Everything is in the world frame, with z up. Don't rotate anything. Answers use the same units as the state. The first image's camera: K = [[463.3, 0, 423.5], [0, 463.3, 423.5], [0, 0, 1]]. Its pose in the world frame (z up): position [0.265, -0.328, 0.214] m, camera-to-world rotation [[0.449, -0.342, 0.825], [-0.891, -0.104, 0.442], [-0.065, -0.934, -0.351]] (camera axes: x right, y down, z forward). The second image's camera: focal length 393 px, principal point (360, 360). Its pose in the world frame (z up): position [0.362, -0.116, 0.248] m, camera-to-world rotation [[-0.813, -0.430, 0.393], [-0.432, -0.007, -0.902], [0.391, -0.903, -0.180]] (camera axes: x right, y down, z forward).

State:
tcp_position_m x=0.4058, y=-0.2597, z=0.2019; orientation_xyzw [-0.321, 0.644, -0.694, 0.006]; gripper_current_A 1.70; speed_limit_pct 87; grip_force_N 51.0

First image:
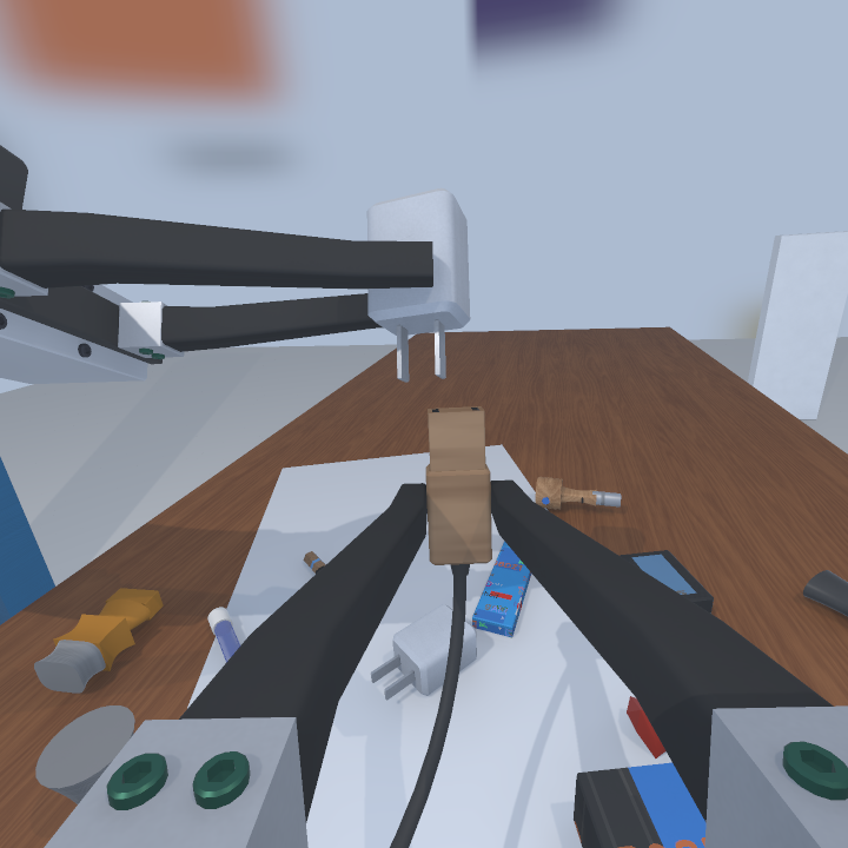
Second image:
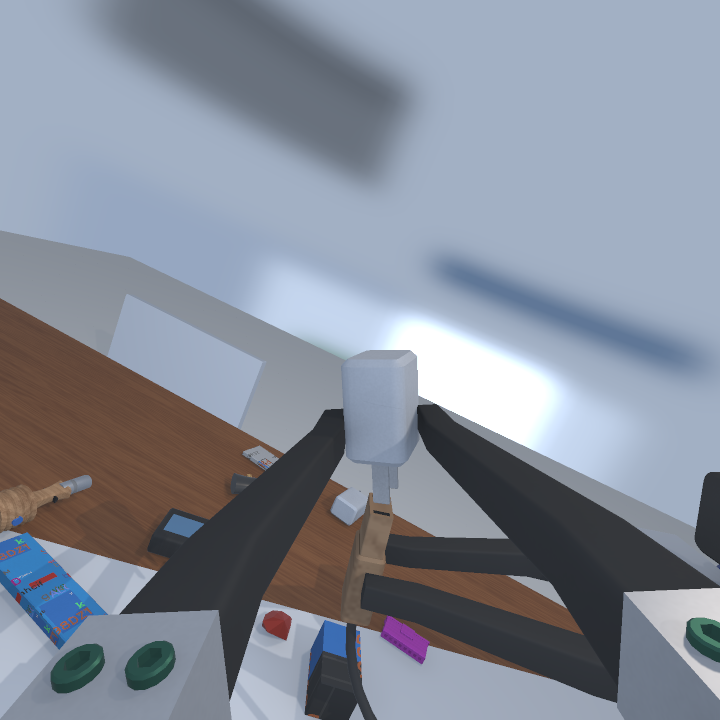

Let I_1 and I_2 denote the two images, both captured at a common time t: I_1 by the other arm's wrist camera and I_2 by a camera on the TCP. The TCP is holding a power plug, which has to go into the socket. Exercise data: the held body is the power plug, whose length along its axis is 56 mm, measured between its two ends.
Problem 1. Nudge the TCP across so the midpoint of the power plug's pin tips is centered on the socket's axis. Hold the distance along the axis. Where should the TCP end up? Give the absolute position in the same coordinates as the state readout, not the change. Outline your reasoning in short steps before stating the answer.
Now at x=0.4058, y=-0.2597, z=0.2019
Move by x=0.0041, y=-0.0094, z=-0.0001
x: 0.4058 + 0.0041 = 0.4099
y: -0.2597 - 0.0094 = -0.2691
z: 0.2019 - 0.0001 = 0.2018
Answer: x=0.4099, y=-0.2691, z=0.2018
